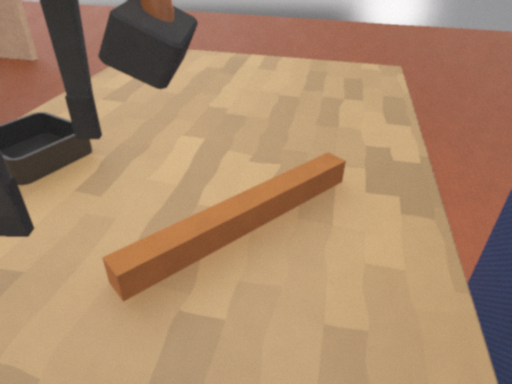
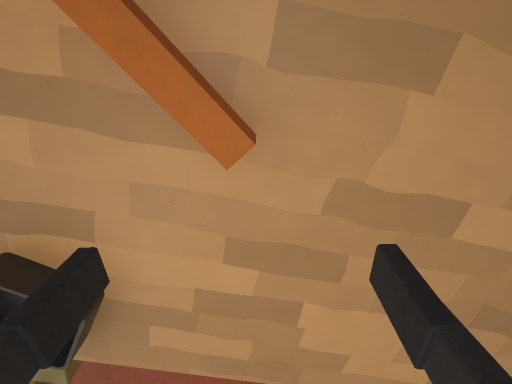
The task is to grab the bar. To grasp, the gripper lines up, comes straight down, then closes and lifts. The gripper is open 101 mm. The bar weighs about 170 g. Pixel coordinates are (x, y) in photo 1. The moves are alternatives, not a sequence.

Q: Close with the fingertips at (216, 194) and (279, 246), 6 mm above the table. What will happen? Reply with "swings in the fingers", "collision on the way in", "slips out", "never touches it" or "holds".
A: holds

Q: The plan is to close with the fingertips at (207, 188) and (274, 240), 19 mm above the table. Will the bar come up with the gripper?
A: Yes

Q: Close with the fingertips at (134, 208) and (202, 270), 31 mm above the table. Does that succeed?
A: No.
